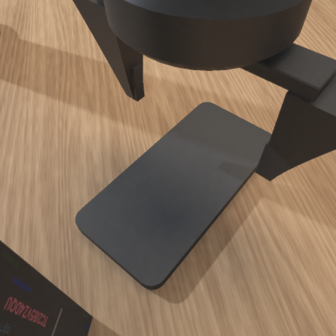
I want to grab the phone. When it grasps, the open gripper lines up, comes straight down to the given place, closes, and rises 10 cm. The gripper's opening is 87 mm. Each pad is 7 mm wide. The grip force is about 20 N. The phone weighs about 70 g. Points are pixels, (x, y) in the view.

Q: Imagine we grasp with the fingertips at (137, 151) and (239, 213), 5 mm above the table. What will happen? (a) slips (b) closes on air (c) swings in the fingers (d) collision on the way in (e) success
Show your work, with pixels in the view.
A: Way in: clear.
The fingers overlap it by 3 mm from their tips.
Width at the pads: 69 mm
Once gripped, the pads press on it head-on.
Weight: about 70 g
Center of mass: (184, 178), 2 mm horizontally from the middle of where it's gripped
The pads can hold that.
Answer: e
